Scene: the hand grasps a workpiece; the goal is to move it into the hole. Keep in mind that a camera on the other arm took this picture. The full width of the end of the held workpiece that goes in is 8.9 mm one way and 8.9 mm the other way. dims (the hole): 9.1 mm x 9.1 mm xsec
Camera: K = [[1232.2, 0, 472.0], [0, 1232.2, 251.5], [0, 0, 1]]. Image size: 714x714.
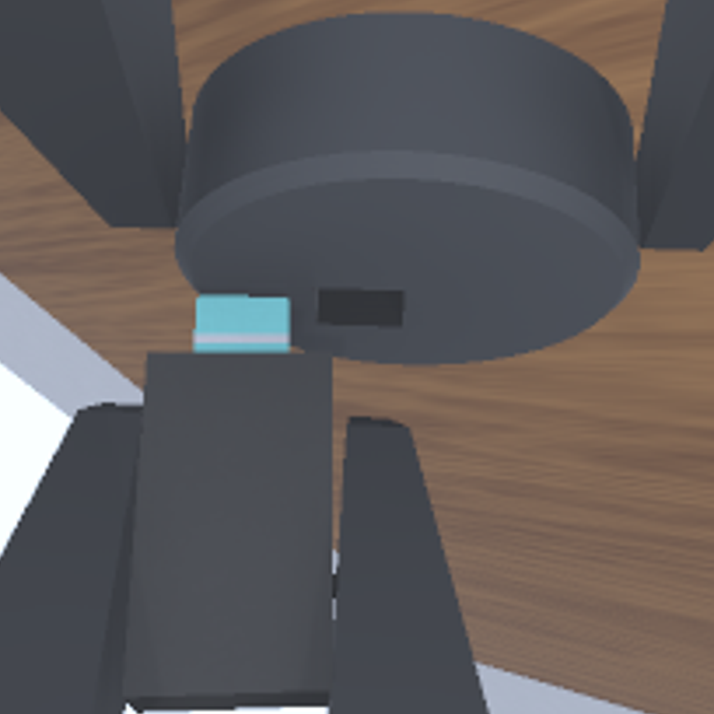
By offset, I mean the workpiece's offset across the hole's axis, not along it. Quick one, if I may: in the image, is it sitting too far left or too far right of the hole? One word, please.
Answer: left
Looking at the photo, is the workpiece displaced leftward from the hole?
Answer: Yes
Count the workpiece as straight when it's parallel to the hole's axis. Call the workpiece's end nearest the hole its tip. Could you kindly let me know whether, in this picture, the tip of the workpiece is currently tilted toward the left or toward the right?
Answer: The tip is tilted toward the left.
